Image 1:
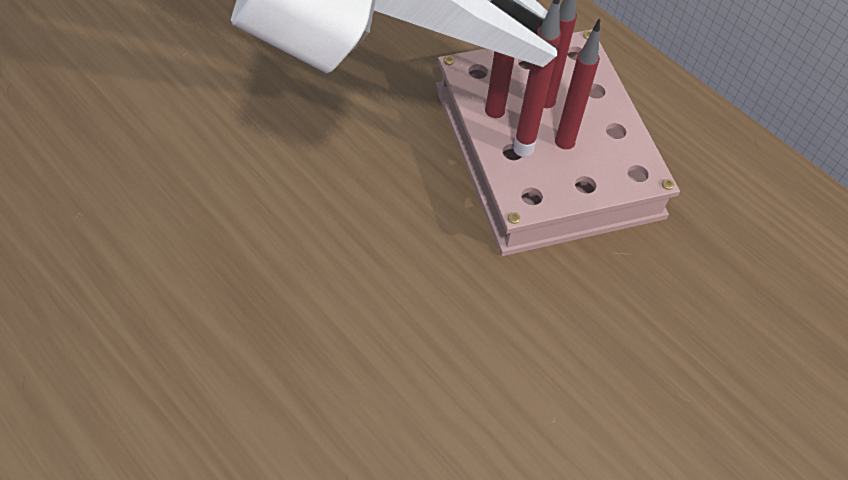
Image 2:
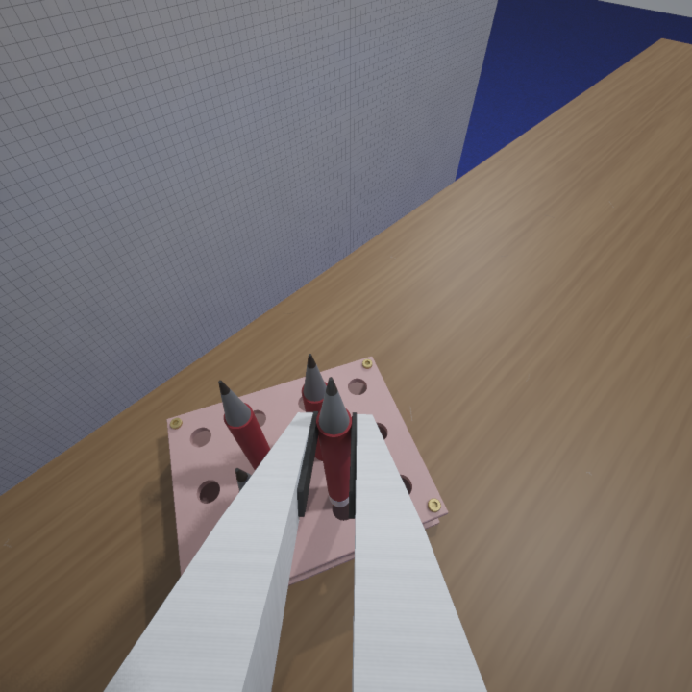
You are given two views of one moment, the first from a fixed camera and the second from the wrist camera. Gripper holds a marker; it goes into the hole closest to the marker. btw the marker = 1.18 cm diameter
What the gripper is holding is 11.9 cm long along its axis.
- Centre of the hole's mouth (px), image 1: (512,152)
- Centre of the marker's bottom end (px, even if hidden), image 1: (523,149)
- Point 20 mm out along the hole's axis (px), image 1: (517,129)
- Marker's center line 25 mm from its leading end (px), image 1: (529,121)
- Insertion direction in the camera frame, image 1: [-0.05, 0.54, 0.84]
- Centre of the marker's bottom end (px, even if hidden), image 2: (340,495)
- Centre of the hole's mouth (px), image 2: (343,507)
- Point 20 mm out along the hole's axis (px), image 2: (343,497)
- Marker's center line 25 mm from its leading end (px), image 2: (338,481)
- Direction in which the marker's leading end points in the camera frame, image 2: [0.01, 0.59, 0.81]
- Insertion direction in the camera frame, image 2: [0.01, 0.59, 0.81]
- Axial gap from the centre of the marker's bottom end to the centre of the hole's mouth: 0 mm
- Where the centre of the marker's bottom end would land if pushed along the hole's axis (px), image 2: (340,495)
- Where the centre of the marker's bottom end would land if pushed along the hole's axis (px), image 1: (523,150)
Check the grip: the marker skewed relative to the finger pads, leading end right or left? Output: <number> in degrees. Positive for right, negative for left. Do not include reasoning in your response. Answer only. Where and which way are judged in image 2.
0
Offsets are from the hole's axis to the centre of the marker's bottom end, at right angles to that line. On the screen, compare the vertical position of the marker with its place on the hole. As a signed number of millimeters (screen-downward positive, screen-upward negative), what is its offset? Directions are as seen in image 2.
-6 mm
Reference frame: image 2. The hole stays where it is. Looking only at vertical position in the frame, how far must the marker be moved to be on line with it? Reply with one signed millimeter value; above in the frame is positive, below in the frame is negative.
-6 mm
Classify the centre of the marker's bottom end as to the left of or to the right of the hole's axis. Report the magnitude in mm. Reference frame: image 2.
2 mm left
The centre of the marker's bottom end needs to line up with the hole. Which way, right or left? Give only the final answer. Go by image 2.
Right
